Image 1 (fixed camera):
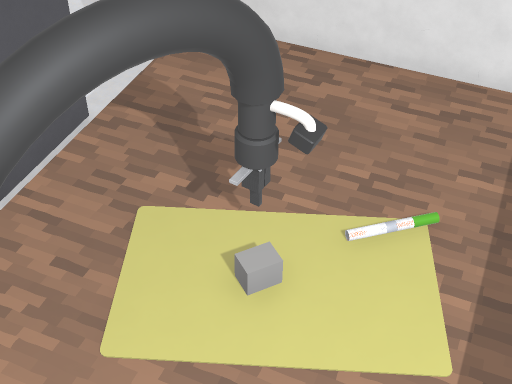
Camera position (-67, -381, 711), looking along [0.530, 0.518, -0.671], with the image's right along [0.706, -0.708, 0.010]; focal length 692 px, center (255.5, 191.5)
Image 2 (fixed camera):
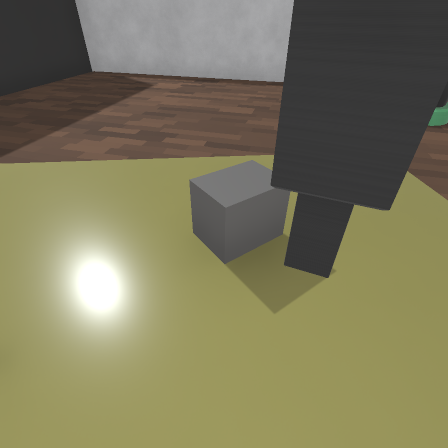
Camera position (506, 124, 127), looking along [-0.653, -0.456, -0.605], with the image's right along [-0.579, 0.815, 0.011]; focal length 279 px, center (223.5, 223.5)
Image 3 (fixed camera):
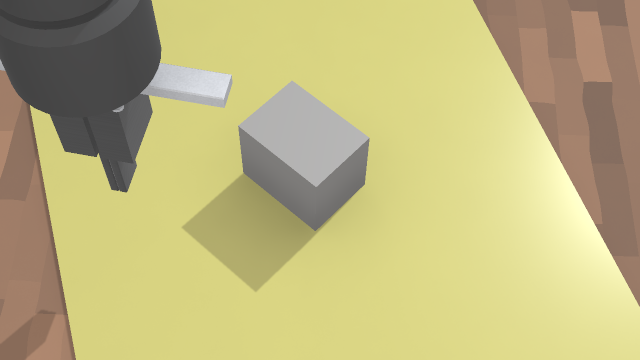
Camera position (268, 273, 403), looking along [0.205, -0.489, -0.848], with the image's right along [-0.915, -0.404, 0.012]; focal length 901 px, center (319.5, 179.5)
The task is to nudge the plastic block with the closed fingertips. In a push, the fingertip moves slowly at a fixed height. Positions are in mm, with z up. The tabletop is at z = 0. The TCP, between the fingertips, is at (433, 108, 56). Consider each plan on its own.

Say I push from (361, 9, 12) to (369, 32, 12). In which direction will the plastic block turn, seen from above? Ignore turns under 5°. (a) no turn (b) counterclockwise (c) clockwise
a

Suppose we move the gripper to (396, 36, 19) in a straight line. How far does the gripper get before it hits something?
About 64 mm

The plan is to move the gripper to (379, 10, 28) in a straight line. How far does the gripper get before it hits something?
About 58 mm

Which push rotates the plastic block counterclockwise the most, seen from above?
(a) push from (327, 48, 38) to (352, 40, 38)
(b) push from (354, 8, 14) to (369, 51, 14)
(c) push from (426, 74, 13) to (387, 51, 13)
(a)
